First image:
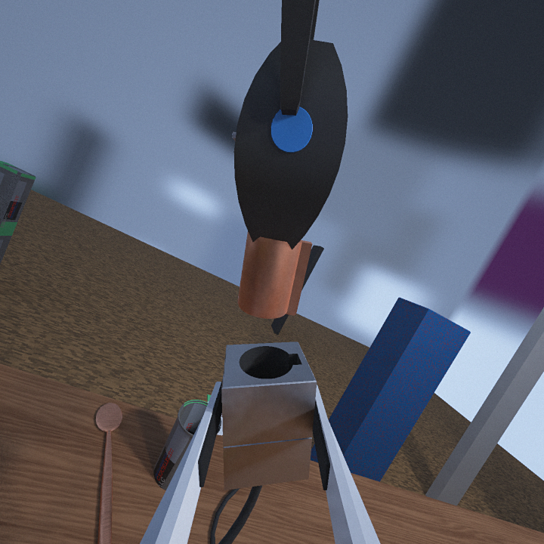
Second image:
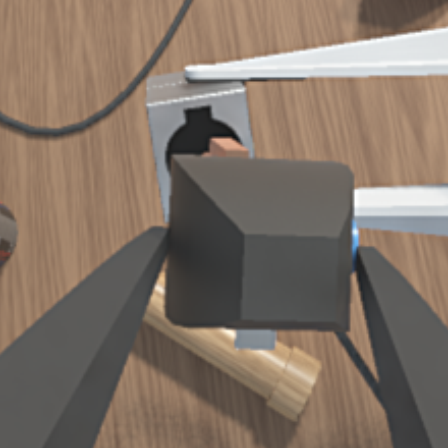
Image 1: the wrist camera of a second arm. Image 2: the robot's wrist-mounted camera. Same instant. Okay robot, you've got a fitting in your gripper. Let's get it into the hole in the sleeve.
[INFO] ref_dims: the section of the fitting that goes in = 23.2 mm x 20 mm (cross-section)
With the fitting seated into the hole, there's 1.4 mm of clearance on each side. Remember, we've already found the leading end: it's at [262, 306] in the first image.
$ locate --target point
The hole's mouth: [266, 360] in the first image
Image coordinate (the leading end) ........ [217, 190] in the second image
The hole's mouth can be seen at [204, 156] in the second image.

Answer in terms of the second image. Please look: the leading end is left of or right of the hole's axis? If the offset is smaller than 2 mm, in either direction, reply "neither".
neither
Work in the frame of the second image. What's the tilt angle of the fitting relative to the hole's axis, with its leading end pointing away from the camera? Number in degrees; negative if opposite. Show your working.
Leading end at [217, 190]
50 mm back along its center line: [252, 233]
If it were straight, that would be at [238, 272]
The difference has a component of 33.5 px closer to the camera
At about 5.12 px/mm, that's 33.5 / 5.12 = 6.5 mm
Its tail end leans asin(6.5 / 50) = 7° that way, so its leading end points farther from the camera
Answer: +7
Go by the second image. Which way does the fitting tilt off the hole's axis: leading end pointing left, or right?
left
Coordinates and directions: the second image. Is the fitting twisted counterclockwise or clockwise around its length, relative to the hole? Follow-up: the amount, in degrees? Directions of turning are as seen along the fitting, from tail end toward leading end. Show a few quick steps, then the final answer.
Across its leading end, its midline runs from [180, 189] to [254, 192]
Matched to the hole, that would run from [181, 197] to [253, 184]
So it's rolled about 12° clockwise
Answer: clockwise, 12°
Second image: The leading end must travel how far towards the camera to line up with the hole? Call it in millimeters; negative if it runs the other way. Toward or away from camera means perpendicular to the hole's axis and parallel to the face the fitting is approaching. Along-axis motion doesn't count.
+2.3
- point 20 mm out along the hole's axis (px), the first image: [267, 317]
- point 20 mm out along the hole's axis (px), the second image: [209, 177]
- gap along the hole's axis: 25.1 mm
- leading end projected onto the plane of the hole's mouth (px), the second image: [210, 163]
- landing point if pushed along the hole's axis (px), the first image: [261, 362]
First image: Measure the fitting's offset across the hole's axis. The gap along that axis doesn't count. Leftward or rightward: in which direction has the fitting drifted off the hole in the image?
Leftward
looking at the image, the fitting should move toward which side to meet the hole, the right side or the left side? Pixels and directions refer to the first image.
the right side
